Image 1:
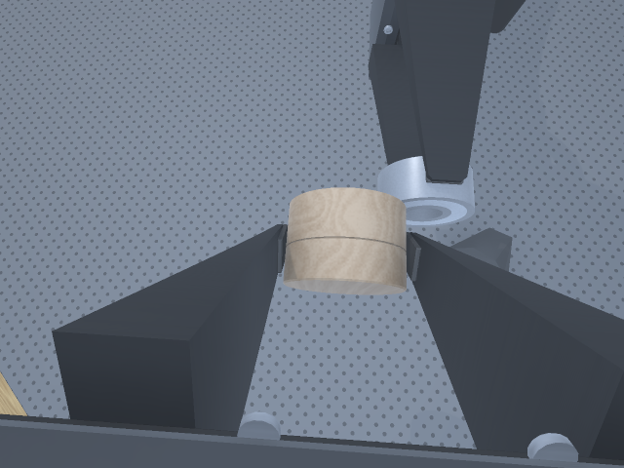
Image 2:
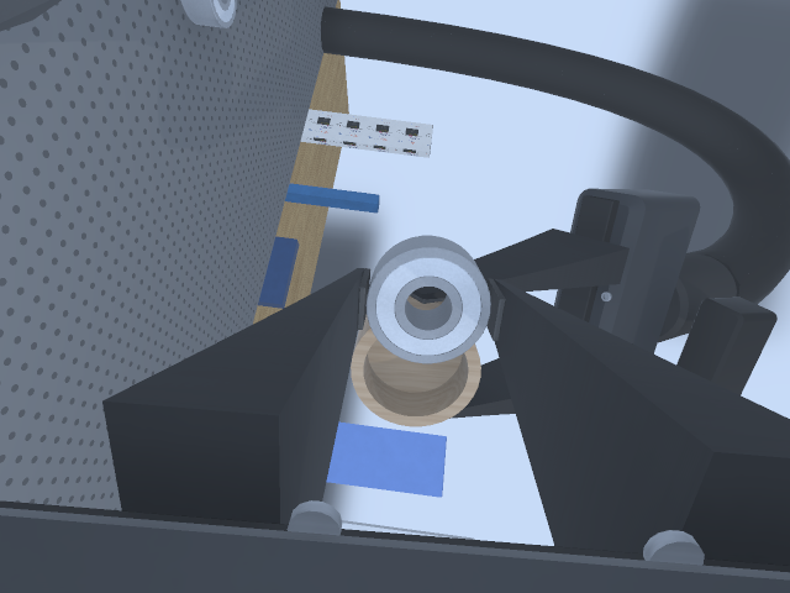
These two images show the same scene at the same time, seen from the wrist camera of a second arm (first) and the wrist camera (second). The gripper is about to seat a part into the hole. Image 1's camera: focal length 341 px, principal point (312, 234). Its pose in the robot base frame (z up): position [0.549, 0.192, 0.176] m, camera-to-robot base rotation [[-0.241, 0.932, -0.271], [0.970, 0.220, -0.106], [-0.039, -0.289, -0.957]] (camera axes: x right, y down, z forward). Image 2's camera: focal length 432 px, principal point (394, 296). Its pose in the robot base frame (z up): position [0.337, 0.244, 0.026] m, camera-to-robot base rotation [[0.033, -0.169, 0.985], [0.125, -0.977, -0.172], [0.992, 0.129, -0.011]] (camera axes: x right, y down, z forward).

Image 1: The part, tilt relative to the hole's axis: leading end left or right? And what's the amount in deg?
0.0 degrees
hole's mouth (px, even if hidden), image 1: (346, 210)
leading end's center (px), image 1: (424, 214)
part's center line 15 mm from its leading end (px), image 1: (423, 182)
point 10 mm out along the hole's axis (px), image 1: (347, 188)
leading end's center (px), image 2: (426, 290)
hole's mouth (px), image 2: (415, 372)
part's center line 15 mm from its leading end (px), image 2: (428, 305)
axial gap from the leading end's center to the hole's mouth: 0.1 mm
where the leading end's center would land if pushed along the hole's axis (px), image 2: (426, 290)
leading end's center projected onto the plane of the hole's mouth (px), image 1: (424, 214)
